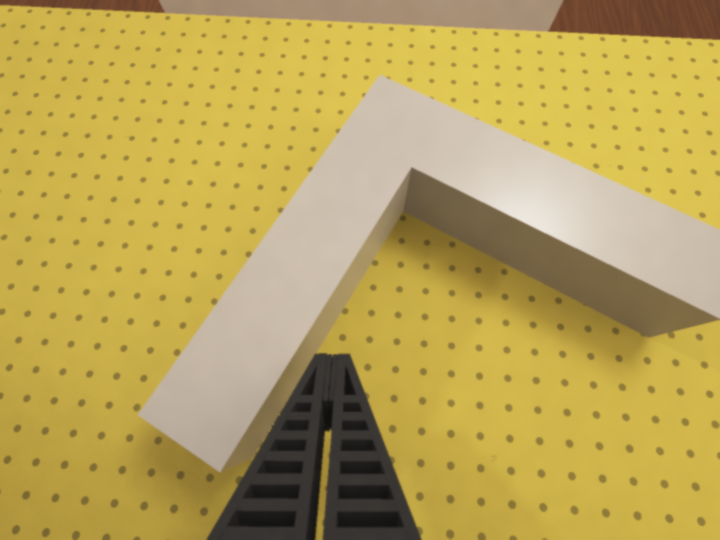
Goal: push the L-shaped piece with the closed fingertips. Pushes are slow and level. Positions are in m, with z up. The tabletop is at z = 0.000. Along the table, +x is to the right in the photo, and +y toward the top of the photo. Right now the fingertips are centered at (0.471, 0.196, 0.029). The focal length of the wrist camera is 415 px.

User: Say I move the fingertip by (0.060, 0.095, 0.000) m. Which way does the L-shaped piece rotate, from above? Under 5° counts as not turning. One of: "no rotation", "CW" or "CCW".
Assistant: no rotation

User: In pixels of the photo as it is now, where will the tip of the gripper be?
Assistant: (493, 118)

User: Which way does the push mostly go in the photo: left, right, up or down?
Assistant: up

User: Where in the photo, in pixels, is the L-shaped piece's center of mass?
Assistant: (419, 244)
